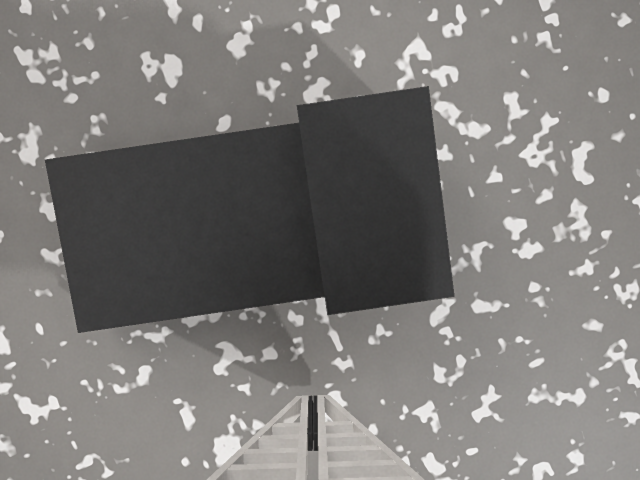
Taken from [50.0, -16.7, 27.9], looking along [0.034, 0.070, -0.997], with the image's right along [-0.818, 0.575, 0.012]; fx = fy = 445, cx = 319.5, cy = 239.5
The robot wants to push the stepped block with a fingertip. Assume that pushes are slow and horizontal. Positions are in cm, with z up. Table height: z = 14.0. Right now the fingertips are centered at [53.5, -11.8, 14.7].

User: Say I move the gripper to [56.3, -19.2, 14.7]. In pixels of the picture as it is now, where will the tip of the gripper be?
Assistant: [90, 257]

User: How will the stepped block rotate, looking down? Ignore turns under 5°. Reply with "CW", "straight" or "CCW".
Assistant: CW
